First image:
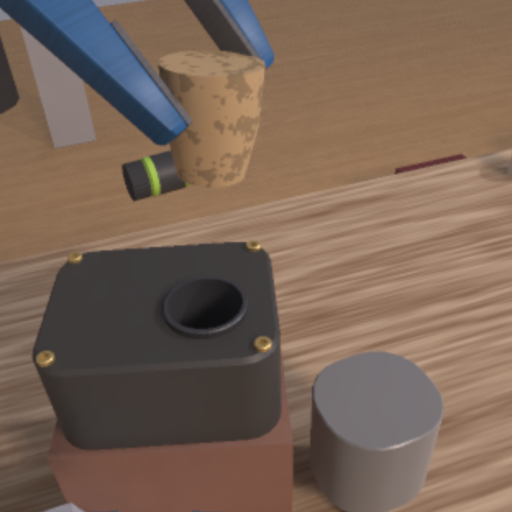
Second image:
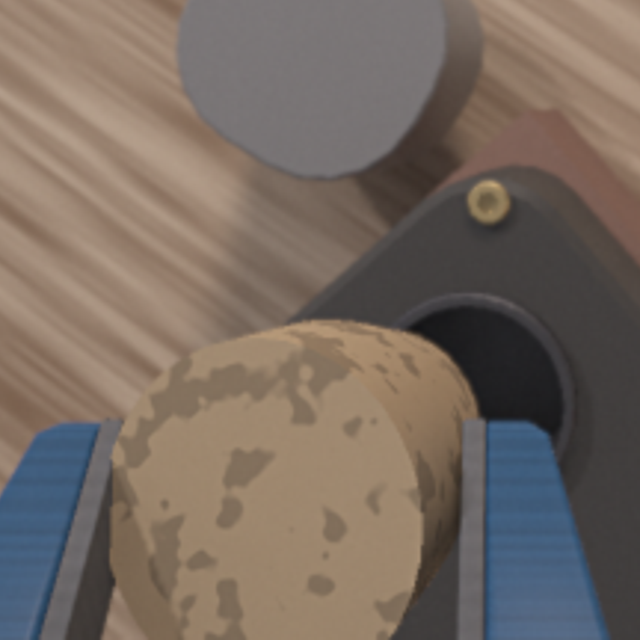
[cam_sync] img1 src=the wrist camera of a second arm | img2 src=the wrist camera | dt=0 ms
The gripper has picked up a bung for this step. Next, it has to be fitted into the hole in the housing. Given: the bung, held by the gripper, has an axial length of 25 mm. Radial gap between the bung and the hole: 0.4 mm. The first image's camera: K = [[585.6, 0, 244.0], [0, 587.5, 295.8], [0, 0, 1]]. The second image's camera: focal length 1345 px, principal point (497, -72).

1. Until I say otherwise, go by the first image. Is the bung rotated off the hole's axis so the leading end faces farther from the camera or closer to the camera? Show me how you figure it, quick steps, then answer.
If it were straight, the bung would be seen about 61° from end-on
It's seen about 67° from end-on
Its back end leans 67 - 61 = 6° farther from the camera, so its leading end points closer to the camera
Answer: closer
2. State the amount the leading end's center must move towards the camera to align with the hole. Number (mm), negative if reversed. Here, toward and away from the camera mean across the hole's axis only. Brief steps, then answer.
The first image: leading end at (211, 173), hole at (205, 302)
The second image: leading end at (387, 429), hole at (467, 404)
Let g be the gap along the axis, d the offset away from the first image's camera, and s the offset to the right in the first image
s ≈ 5.5 mm
In the first image it looks 30.9 mm out along the axis: 0.75 g + 0.66 d - 0.01 s = 30.9
In the second image it looks 5.6 mm out along the axis: 0.25 g + 0.95 d - 0.18 s = 5.6
Solving: g = 45.8 mm, d = -5.1 mm
Answer: -5.1
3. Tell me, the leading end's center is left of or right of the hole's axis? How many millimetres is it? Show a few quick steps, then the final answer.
Leading end at (211, 173), hole at (205, 302)
Gap along the axis ≈ 45.6 mm
Pushed straight in, it lands at (224, 312)
Its miss has a component of 18.7 px right
Scale that way ≈ 3.38 px/mm
Offset = 18.7 / 3.38 = 5.5 mm
Answer: 5.5 mm right
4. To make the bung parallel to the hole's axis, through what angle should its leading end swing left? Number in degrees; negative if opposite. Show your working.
Leading end at (211, 173)
20 mm back along its center line: (211, 88)
If it were straight, that would be at (203, 91)
The difference has a component of 8.9 px right
At about 4.52 px/mm, that's 8.9 / 4.52 = 2.0 mm
Its back end leans asin(2.0 / 20) = 6° that way, so its leading end points left
Answer: -6
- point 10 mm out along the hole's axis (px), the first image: (201, 276)
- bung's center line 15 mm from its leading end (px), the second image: (318, 475)
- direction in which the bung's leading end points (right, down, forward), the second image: [0.26, 0.13, 0.96]
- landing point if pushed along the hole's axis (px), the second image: (466, 337)
